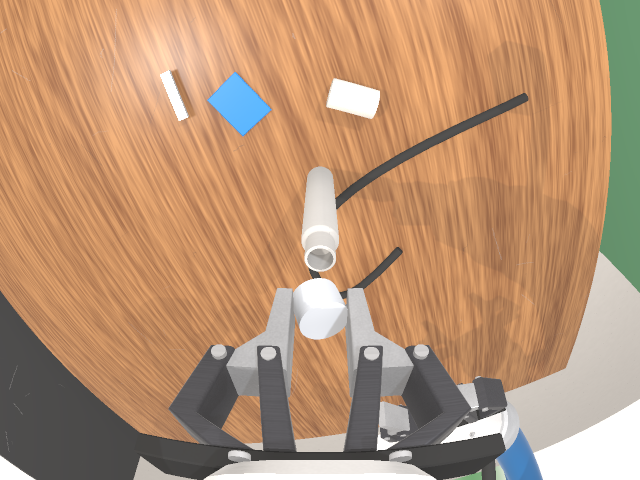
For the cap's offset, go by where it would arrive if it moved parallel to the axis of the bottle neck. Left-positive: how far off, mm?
2.4 mm
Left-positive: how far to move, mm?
-2.4 mm
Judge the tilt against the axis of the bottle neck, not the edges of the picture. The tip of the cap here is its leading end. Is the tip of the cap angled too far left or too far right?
Too far left
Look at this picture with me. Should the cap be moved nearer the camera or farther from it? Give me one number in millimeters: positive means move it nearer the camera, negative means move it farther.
-2.4 mm
